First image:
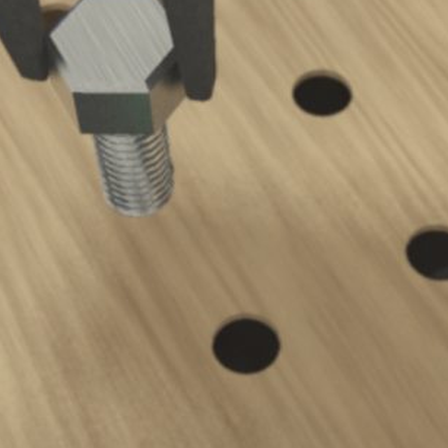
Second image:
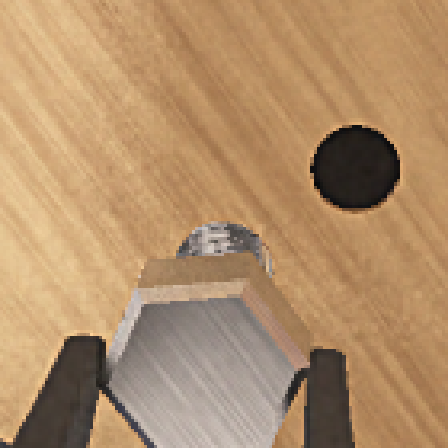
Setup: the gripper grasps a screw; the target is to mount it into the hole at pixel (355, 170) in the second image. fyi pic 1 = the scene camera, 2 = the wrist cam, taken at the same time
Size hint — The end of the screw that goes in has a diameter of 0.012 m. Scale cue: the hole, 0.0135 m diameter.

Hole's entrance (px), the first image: x=246, y=343
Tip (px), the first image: x=138, y=188
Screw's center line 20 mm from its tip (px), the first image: x=127, y=113
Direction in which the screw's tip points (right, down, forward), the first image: [0.05, 0.58, 0.81]
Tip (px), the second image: x=224, y=266
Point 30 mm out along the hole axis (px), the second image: x=363, y=223
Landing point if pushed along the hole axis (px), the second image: x=238, y=170
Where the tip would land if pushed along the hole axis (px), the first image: x=156, y=333

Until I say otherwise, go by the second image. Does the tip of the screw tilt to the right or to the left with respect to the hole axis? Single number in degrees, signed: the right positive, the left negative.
+0.9

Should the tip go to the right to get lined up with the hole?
Yes

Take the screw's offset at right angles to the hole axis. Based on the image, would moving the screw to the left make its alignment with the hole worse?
Yes
